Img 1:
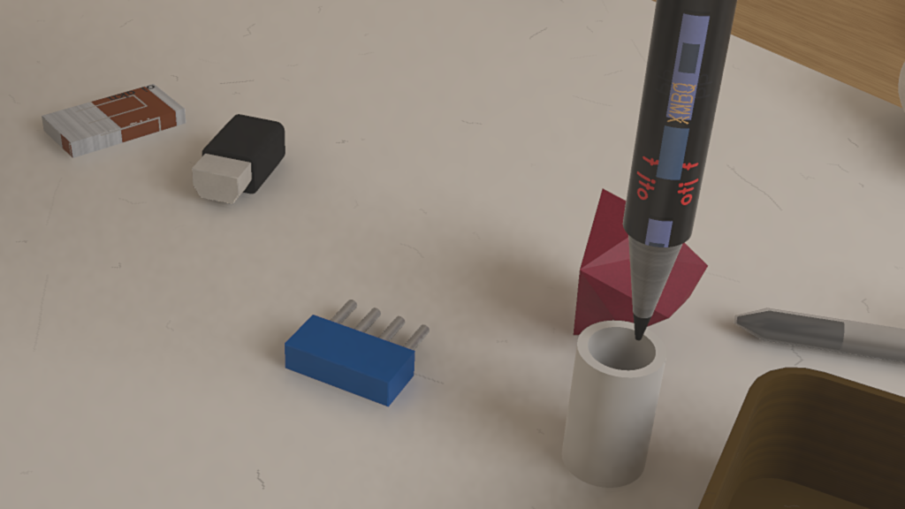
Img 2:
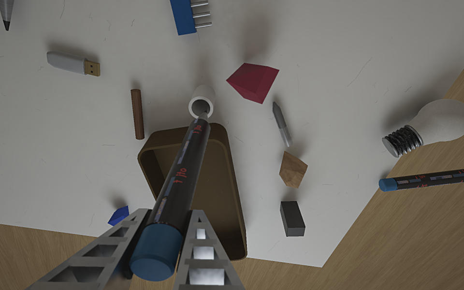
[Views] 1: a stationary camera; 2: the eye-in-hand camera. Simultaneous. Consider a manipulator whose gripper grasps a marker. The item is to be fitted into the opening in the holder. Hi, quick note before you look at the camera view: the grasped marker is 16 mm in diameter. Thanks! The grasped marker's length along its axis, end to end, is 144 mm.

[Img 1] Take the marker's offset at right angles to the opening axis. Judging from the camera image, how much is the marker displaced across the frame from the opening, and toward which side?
3.6 mm toward the right
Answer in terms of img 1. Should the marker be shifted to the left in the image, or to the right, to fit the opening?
It should be shifted to the left.
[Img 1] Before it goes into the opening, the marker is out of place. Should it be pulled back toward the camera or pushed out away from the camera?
Pulled back
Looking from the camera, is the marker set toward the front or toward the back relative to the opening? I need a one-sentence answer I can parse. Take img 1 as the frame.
It is set toward the back.
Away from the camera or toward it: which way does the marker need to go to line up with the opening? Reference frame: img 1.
toward
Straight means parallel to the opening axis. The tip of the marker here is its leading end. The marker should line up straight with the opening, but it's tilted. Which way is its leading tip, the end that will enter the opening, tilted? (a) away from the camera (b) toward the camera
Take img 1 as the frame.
a
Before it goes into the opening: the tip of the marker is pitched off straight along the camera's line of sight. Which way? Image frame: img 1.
Away from the lens
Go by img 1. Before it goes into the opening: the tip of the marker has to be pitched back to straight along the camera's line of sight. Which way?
Toward the lens
